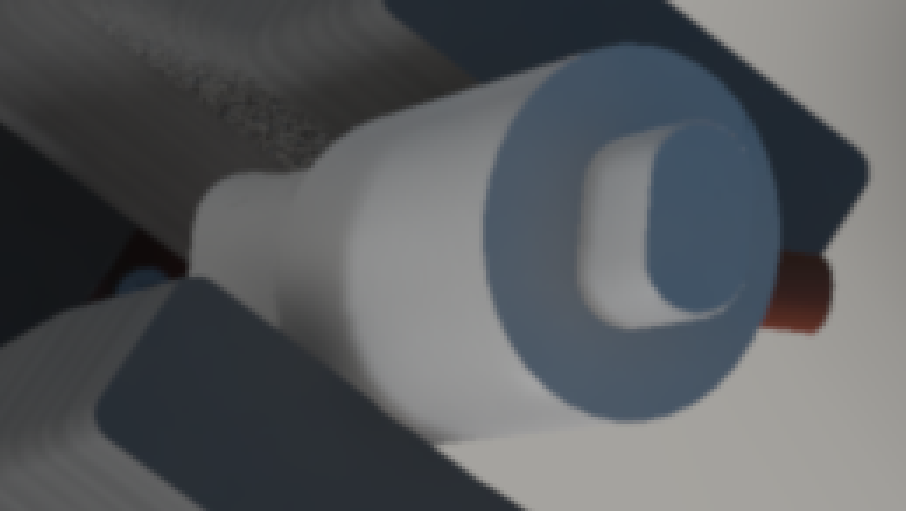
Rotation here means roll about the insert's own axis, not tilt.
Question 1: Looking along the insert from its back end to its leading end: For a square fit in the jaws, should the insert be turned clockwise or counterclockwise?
Counterclockwise

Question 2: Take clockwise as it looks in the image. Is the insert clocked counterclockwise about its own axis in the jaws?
Yes

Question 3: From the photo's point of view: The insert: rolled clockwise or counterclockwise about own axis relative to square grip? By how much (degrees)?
30 degrees counterclockwise

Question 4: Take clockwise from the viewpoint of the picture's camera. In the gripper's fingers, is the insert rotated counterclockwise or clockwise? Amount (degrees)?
30 degrees counterclockwise
